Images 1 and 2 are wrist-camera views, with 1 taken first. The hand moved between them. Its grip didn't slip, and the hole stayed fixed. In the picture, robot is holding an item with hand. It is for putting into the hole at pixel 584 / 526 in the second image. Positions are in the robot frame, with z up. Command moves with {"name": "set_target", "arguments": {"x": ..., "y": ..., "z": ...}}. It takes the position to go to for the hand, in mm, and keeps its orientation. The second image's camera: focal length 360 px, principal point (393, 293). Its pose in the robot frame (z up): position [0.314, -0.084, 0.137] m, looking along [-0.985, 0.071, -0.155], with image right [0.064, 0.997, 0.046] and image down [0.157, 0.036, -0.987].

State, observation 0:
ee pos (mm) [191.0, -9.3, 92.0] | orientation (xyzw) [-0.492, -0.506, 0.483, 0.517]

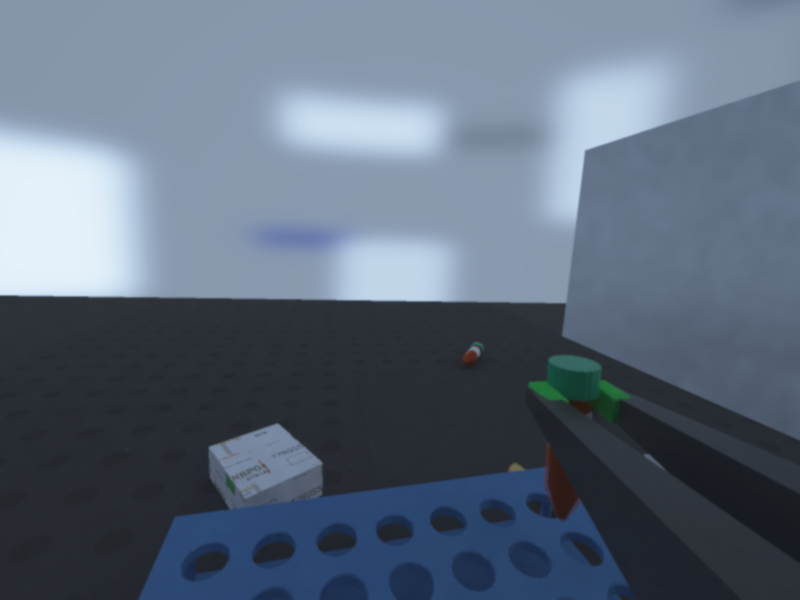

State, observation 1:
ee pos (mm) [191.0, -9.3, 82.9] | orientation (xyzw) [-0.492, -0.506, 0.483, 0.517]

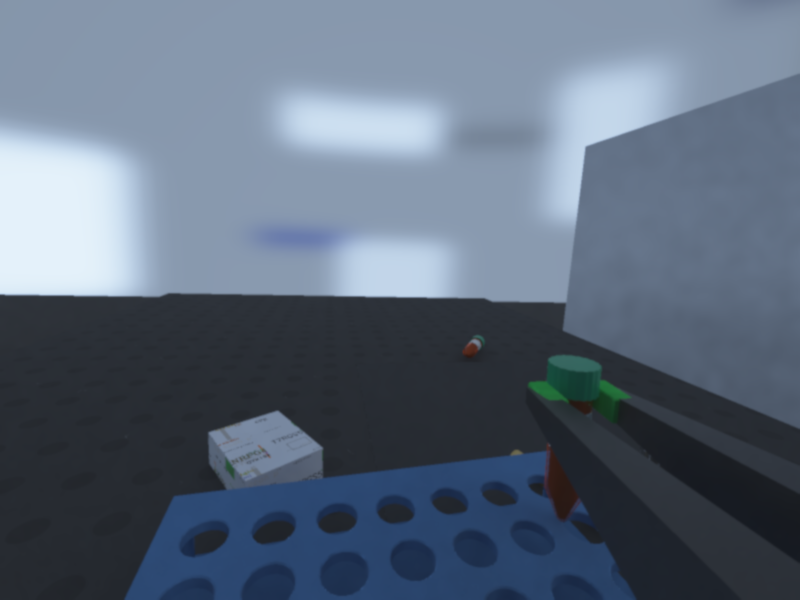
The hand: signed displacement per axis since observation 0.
[0.0, 0.0, -9.1]

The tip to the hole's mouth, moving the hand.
{"name": "set_target", "arguments": {"x": 194.1, "y": -1.8, "z": 82.3}}

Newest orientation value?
[-0.492, -0.506, 0.483, 0.517]
